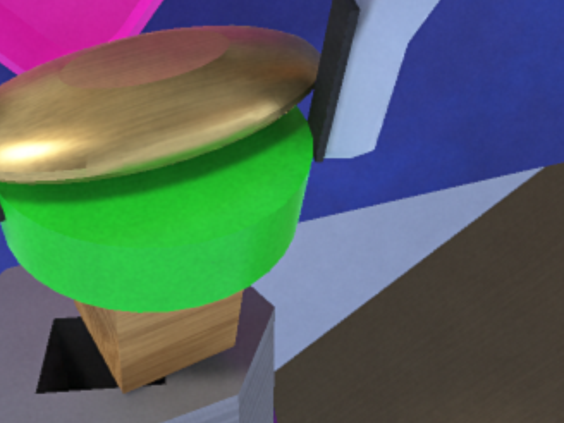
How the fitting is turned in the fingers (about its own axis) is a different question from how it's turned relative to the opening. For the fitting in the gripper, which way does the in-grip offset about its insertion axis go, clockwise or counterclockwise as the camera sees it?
counterclockwise
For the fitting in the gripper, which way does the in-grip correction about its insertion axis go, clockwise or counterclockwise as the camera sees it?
clockwise
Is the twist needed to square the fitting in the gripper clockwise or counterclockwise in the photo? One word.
clockwise
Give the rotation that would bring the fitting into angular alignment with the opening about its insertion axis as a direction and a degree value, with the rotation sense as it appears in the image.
clockwise 26 deg
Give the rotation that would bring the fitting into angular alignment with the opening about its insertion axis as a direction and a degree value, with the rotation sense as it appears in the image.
clockwise 26 deg
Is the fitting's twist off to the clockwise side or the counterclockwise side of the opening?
counterclockwise
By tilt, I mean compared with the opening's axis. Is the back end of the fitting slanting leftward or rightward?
It slants rightward.
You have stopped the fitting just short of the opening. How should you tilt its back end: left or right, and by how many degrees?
Left, 3°
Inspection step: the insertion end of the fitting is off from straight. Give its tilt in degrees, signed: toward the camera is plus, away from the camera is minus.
-17°
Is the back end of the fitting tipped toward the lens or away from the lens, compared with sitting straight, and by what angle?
Toward the lens, 17°
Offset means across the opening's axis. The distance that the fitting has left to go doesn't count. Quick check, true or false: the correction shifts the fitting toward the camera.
False
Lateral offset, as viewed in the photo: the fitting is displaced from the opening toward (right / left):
Right
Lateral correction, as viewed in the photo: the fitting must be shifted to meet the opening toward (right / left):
Left
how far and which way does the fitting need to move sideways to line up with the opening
11 mm left
